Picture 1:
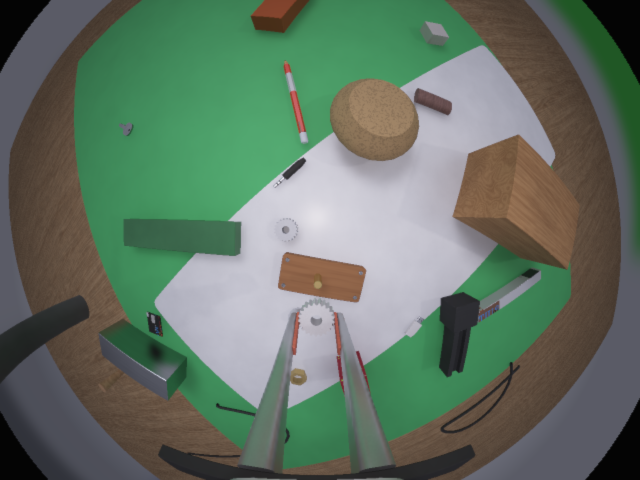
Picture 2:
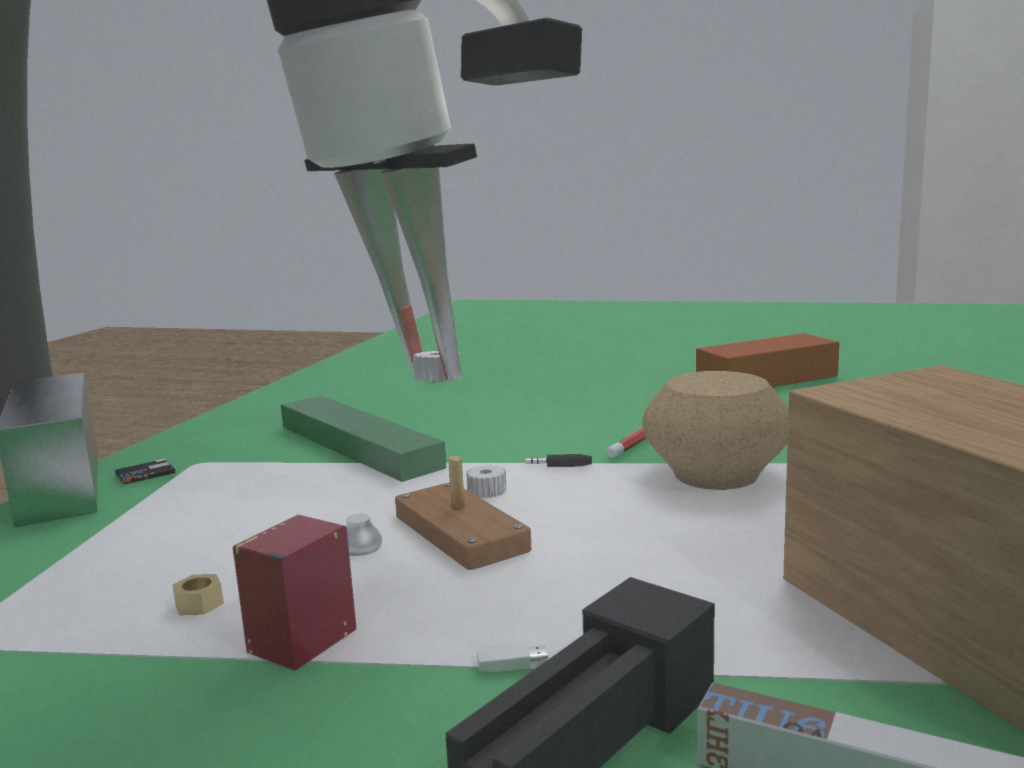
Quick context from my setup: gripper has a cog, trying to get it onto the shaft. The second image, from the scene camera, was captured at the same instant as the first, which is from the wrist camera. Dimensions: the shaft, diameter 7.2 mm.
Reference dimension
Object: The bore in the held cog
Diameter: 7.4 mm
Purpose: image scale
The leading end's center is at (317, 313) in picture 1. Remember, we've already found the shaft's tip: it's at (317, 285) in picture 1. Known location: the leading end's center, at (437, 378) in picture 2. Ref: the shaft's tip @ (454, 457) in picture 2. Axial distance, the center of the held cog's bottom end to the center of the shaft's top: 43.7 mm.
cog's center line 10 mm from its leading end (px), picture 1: (316, 319)
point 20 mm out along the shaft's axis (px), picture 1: (318, 292)
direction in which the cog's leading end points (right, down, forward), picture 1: [0.04, -0.04, 1.00]
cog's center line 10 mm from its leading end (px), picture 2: (436, 358)
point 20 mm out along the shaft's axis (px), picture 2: (452, 420)
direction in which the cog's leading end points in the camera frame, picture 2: [0.02, 0.98, 0.18]
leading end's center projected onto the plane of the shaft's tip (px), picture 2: (442, 461)
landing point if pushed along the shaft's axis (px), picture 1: (317, 293)

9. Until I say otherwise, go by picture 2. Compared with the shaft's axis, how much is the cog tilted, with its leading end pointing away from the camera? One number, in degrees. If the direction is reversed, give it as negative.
-4

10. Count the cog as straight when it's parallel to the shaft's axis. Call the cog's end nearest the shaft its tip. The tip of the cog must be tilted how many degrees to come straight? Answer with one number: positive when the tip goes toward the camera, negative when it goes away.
-4°

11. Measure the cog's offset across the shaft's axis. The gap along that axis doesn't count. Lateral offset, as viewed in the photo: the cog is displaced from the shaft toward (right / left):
Left

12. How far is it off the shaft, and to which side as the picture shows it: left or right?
6 mm to the left

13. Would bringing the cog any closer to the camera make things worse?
Yes

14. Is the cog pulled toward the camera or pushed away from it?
pulled
